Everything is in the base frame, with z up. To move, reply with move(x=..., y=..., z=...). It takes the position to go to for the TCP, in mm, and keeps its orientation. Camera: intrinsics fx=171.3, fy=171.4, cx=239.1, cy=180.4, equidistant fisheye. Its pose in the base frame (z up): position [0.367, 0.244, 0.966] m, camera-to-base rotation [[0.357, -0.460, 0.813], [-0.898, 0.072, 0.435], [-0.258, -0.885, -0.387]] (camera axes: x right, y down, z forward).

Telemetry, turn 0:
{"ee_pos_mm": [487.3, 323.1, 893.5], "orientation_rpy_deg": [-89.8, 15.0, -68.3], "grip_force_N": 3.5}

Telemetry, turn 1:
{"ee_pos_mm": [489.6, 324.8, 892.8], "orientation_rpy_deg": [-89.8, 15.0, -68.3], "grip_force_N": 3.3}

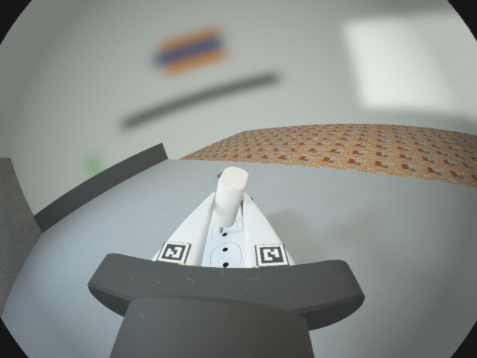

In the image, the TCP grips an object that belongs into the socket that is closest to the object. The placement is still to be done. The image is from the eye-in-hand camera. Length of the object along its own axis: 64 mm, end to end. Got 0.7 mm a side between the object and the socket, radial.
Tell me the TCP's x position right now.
489.6 mm
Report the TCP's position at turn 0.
[487.3, 323.1, 893.5]
